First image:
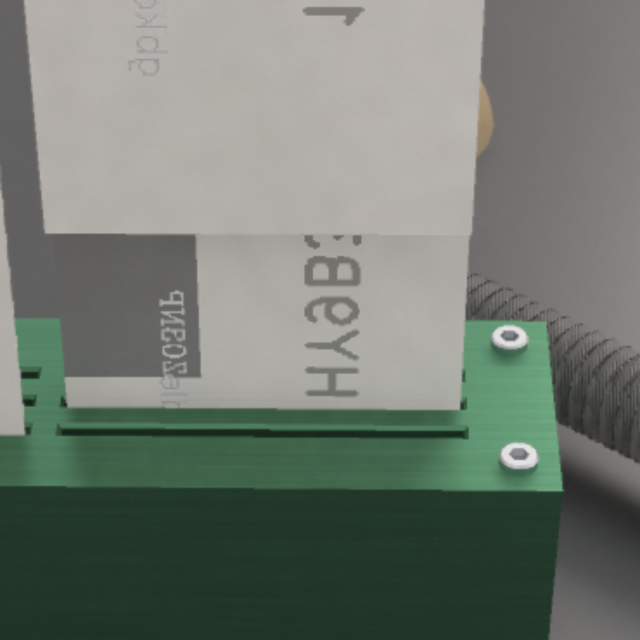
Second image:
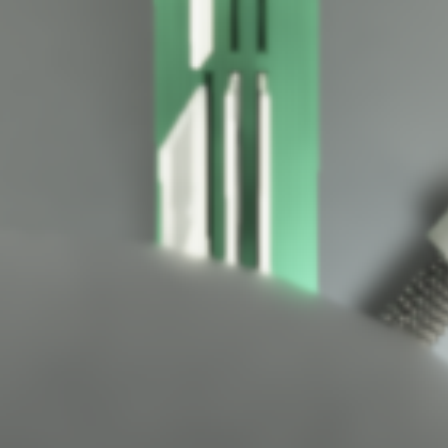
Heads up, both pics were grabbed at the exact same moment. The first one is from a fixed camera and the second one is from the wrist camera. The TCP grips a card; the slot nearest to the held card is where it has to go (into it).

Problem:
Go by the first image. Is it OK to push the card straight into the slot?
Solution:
Yes. It's lined up and straight, so push it straight in.

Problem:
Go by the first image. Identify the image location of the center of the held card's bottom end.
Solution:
(257, 233)

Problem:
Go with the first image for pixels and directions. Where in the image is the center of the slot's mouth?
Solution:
(261, 430)

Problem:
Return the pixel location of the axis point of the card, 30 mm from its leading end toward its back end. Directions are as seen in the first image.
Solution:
(253, 24)

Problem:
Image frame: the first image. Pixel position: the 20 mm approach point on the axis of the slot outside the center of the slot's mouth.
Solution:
(259, 312)

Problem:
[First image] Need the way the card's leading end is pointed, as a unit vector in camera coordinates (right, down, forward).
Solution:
[0.02, 0.75, 0.66]

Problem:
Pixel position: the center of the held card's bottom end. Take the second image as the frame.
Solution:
(203, 222)

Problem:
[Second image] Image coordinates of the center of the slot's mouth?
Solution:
(208, 192)

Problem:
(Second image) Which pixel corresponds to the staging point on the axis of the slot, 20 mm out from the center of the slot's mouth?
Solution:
(204, 210)

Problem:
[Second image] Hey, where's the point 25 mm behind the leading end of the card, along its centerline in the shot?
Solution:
(196, 252)

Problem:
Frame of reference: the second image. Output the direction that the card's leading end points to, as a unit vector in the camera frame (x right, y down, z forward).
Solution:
[0.00, -0.12, 0.99]

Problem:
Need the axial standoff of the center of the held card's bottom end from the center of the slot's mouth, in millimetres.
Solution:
32 mm

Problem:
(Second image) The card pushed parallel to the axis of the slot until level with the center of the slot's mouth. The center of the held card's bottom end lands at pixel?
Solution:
(209, 192)

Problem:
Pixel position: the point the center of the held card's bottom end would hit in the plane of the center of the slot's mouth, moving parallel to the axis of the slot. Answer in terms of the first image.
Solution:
(261, 429)
